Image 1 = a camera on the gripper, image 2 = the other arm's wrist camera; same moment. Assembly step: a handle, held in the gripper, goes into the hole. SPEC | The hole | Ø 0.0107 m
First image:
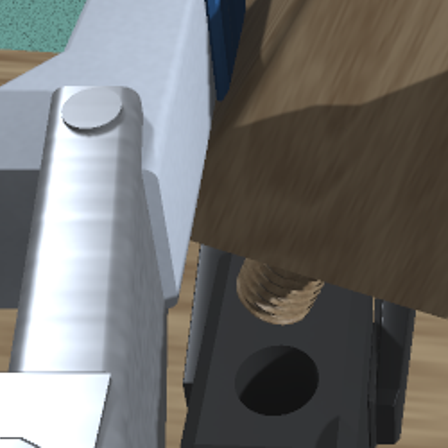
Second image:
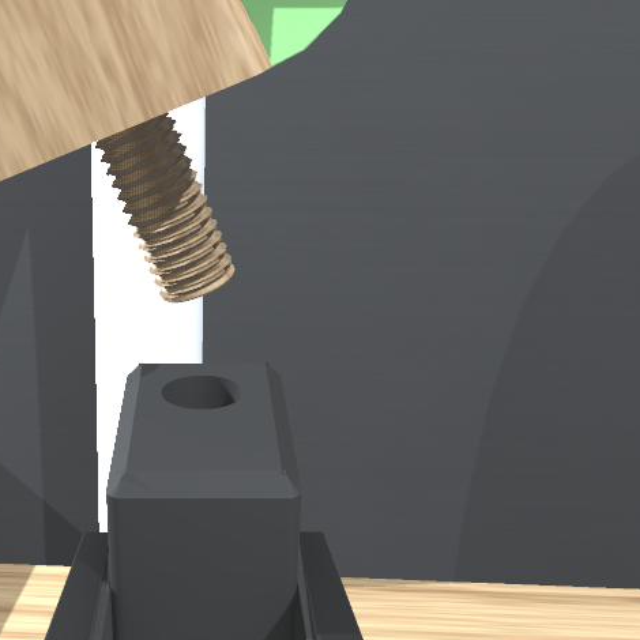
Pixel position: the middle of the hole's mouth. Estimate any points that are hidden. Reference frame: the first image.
(276, 379)
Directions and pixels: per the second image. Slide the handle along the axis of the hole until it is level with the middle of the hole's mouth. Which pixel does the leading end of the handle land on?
(199, 396)
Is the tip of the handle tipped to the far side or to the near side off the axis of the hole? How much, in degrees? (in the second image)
far side, 1°
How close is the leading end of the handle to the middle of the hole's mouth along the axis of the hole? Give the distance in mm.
15.1 mm
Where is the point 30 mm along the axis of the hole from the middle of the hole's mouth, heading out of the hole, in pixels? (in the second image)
(201, 160)
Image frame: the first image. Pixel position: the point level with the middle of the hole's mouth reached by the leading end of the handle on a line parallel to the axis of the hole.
(281, 371)
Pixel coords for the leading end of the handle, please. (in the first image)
(273, 293)
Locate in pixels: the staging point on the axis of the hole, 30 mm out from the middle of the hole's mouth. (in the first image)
(260, 214)
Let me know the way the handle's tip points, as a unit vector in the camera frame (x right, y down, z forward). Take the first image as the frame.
[-0.37, 0.76, 0.54]
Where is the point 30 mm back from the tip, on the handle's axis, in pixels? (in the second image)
(97, 45)
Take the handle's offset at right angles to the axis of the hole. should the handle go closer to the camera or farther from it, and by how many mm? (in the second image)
farther from the camera, 1.3 mm
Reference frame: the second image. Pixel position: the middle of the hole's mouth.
(202, 391)
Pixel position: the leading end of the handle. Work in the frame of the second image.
(199, 284)
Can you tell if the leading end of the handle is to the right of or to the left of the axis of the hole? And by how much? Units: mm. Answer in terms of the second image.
left, 0.4 mm
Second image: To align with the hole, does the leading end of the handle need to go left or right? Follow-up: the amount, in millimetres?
right, 0.4 mm
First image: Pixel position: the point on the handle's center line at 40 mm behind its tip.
(393, 54)
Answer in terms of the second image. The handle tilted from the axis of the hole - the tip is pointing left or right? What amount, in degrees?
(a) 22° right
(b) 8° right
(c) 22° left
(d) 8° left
a
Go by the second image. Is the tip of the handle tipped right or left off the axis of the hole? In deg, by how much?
right, 22°
